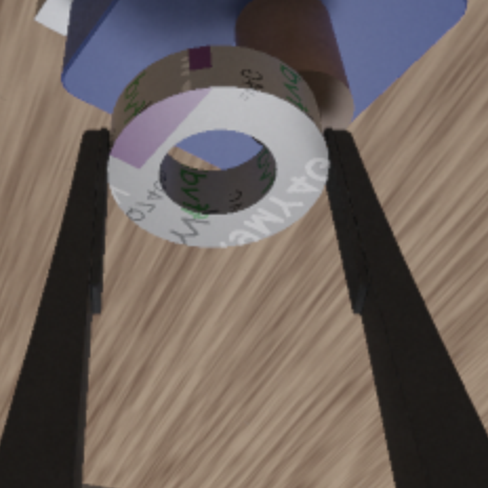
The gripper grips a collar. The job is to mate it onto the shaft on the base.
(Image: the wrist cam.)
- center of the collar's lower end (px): [214, 129]
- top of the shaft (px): [299, 114]
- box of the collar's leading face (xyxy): [110, 44, 318, 202]
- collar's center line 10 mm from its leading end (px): [217, 173]
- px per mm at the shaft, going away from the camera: 4.9
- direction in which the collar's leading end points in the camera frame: [0.00, -0.68, 0.74]
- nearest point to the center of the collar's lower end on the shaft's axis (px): [299, 118]
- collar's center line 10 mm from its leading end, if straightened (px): [217, 173]
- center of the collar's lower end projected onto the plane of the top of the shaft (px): [213, 125]
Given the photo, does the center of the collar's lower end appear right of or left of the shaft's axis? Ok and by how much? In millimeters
13 mm left
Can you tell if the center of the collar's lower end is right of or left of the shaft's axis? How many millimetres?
13 mm left
